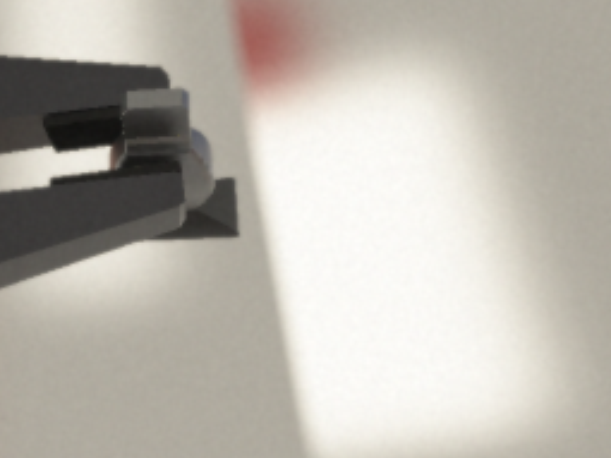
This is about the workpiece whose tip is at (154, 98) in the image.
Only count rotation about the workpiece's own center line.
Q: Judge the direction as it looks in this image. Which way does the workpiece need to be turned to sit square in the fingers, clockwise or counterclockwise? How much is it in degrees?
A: 5° counterclockwise
